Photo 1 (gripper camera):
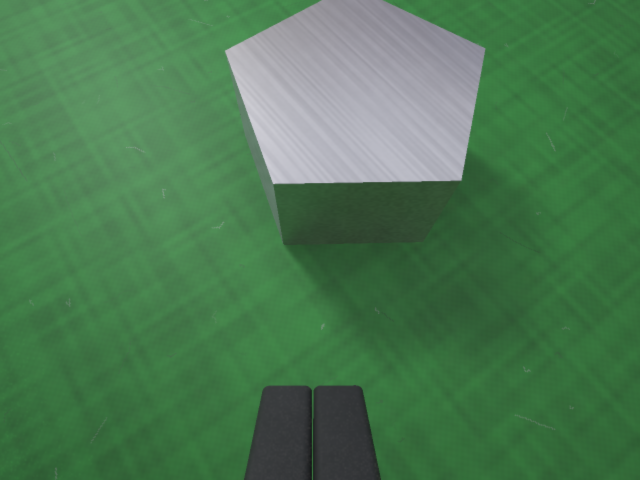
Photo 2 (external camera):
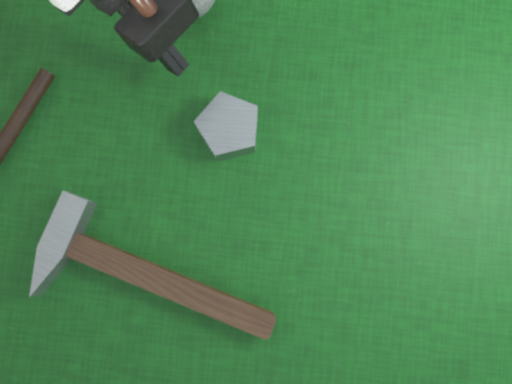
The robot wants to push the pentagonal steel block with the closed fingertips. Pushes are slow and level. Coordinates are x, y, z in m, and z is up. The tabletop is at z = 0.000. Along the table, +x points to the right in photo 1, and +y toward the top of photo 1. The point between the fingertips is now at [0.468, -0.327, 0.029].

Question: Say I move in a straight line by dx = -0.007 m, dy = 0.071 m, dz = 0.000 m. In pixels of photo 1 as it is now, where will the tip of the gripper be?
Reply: [285, 113]

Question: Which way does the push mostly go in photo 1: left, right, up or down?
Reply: up

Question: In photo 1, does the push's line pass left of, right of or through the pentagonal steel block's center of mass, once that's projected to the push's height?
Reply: Left of it

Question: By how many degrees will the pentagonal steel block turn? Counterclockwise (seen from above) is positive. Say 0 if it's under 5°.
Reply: -23
